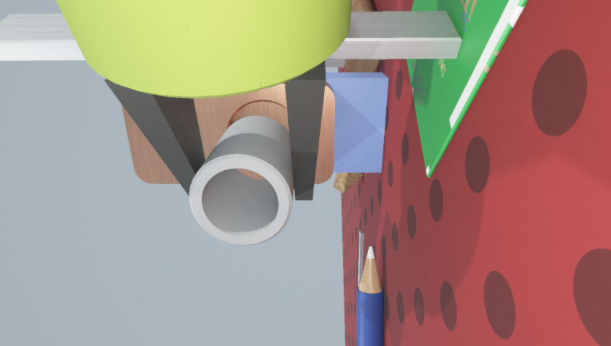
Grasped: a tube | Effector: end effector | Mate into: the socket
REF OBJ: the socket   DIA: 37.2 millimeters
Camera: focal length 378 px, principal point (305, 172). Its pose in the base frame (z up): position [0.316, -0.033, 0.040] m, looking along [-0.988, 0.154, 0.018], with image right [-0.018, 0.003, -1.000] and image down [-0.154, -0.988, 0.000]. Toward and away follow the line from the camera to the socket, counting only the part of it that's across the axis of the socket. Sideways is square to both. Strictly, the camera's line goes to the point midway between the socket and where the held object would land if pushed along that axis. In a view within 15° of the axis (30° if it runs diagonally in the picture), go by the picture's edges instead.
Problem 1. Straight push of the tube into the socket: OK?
Yes. It's lined up and straight, so push it straight in.
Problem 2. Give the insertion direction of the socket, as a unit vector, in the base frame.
[-0.85, 0.52, 0.00]
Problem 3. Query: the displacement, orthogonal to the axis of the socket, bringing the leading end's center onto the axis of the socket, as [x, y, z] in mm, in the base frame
[0.0, 0.0, 0.0]
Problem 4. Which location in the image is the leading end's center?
(258, 153)
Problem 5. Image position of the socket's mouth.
(264, 137)
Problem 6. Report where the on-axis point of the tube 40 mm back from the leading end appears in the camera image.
(244, 192)
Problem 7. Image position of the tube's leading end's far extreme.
(246, 185)
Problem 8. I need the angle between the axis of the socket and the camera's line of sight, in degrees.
19°
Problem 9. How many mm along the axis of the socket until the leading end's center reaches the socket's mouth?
23 mm
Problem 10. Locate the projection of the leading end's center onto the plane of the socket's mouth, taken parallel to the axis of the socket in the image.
(264, 137)
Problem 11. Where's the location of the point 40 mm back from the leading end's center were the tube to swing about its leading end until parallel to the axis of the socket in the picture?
(243, 190)
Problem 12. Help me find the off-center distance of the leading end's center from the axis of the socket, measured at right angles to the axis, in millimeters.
0 mm
